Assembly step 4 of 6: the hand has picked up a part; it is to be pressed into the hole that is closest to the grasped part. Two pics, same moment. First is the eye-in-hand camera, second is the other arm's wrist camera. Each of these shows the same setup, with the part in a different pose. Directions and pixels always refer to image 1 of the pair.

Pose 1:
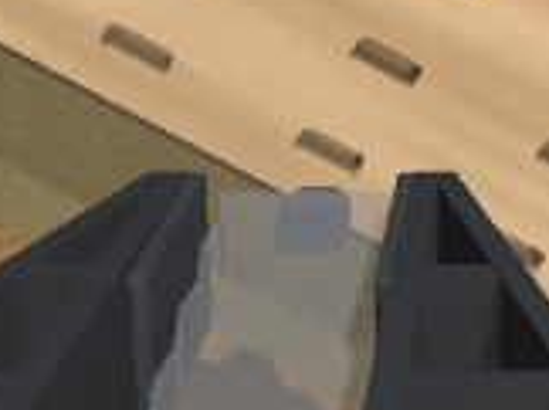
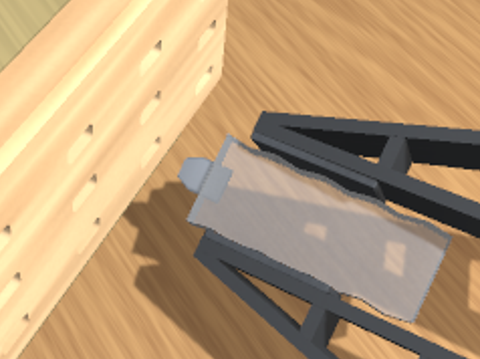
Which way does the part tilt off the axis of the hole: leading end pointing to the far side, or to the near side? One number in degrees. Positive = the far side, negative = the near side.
-4

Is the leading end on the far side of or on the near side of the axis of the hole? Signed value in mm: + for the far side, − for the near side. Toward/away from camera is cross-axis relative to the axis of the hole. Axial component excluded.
1.2

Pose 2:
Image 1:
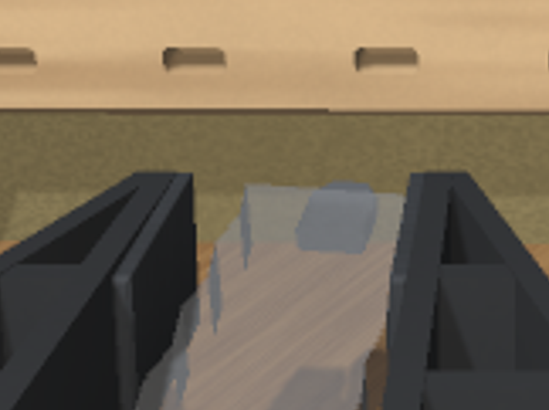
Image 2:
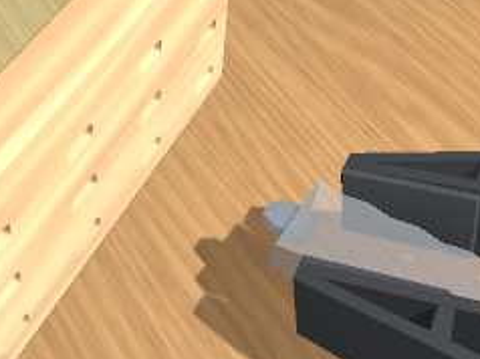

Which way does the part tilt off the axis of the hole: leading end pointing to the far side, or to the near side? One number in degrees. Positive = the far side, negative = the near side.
-3

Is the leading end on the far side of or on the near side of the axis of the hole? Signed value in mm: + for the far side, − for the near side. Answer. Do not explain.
1.9

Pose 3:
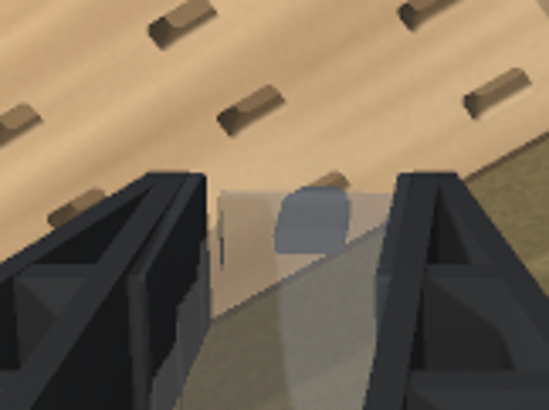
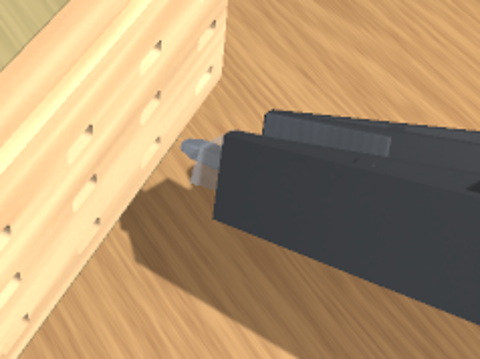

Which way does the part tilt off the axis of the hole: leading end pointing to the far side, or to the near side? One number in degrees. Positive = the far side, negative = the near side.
0

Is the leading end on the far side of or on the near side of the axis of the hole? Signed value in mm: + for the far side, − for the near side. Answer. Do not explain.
-3.7

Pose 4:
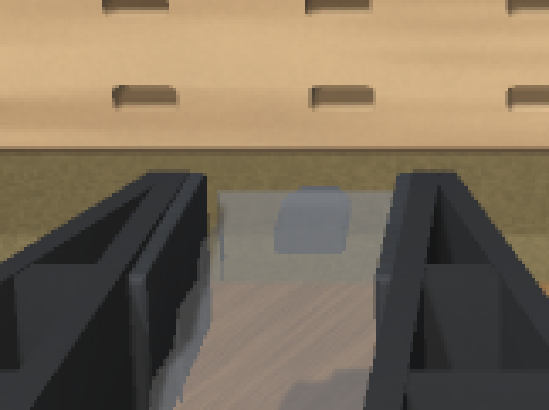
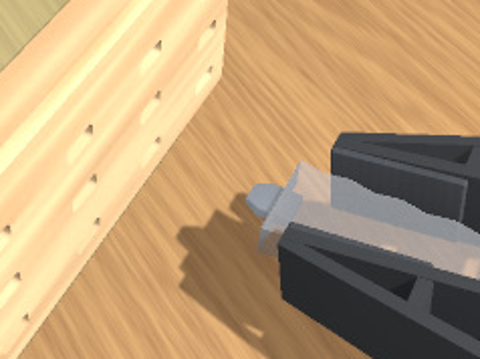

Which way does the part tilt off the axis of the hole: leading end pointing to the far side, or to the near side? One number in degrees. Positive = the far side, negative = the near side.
0

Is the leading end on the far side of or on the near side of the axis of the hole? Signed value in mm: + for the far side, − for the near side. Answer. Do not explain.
0.0

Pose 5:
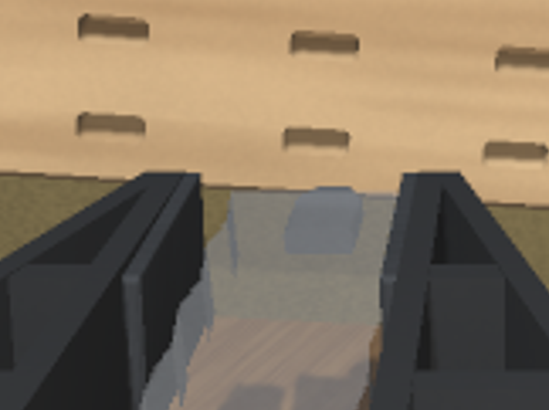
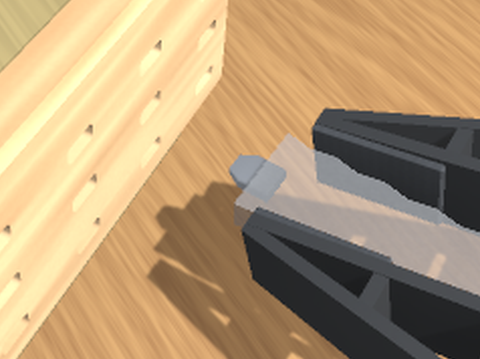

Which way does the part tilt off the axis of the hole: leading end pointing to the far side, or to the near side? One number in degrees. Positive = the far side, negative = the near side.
0

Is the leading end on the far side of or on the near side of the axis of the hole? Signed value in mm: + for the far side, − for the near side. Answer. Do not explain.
-3.2
